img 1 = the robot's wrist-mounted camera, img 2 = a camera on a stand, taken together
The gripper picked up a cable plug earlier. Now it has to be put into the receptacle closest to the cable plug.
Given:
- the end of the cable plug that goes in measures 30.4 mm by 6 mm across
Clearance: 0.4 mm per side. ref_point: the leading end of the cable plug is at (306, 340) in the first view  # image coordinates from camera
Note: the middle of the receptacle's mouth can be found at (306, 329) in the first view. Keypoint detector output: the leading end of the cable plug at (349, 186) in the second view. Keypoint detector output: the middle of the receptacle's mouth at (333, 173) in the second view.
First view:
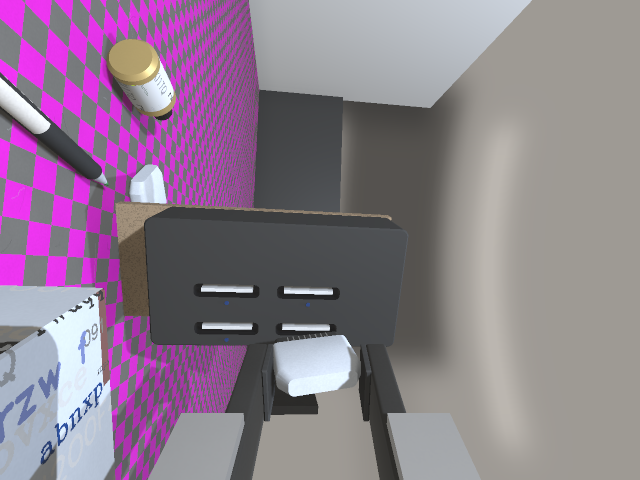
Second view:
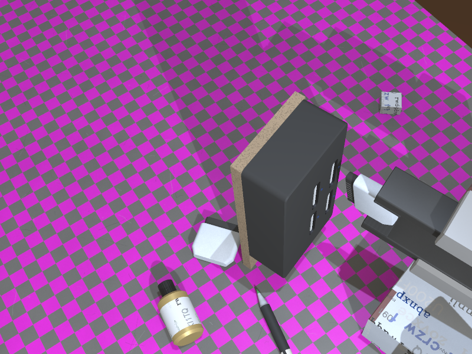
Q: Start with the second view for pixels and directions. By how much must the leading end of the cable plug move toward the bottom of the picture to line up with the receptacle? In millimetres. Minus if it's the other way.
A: -1.6

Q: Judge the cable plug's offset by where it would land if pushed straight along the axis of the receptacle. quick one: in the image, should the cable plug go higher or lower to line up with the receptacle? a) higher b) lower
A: a

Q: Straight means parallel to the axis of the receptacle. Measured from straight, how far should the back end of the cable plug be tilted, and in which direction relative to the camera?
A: 8°, away from the camera

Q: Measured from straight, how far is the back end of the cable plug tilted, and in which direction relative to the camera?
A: 8°, toward the camera

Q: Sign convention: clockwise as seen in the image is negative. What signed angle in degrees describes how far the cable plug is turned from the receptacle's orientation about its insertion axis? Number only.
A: 4

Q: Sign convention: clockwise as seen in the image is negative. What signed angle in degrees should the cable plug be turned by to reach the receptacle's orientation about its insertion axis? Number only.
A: -4
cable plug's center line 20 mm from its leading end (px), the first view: (315, 363)
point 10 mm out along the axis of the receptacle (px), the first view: (307, 340)
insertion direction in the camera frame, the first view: [-0.10, -0.25, 0.96]
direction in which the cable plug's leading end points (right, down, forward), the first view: [-0.23, -0.21, 0.95]
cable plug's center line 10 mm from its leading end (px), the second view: (362, 193)
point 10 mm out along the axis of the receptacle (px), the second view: (346, 181)
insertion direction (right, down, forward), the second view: [-0.79, -0.50, 0.34]
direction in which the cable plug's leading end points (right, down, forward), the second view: [-0.75, -0.47, 0.47]
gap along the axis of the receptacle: 12.7 mm
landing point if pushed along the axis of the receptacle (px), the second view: (332, 176)
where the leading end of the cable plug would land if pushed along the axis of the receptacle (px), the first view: (305, 326)

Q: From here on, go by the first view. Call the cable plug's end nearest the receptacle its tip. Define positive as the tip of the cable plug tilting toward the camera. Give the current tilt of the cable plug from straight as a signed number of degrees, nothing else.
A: -2

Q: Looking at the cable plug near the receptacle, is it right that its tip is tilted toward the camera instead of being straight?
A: No
